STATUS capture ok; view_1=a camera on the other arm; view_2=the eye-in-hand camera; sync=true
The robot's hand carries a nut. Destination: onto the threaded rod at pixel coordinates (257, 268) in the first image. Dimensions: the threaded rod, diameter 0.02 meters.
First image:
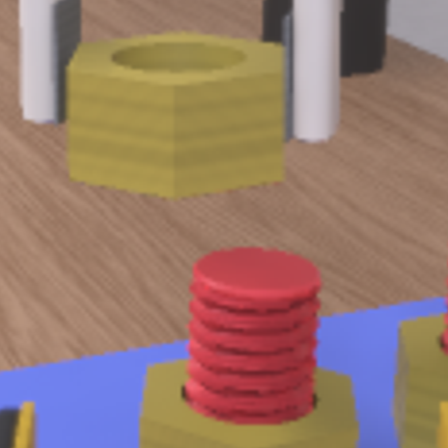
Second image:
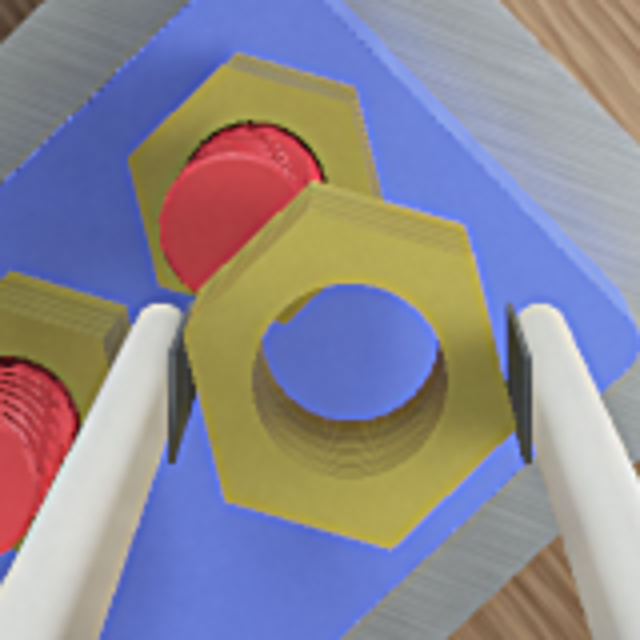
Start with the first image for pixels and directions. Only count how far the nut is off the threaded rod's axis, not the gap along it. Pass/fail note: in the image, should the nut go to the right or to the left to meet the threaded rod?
To the right

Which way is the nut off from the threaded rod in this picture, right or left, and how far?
Left, 12.7 mm

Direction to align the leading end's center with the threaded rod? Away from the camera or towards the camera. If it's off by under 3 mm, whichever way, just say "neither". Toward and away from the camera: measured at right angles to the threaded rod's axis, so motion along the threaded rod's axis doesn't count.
Towards
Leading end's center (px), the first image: (178, 164)
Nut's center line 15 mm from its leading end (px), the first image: (178, 69)
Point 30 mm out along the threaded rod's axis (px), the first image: (268, 72)
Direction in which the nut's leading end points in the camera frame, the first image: [0.00, 0.98, 0.22]
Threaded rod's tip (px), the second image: (234, 229)
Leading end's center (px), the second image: (350, 332)
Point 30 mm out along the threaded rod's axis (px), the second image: (196, 296)
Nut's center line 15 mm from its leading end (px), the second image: (350, 374)
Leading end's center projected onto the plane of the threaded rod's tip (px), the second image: (356, 304)
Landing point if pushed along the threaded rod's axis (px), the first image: (175, 235)

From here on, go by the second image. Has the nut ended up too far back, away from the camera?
Yes

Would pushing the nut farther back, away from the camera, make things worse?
Yes
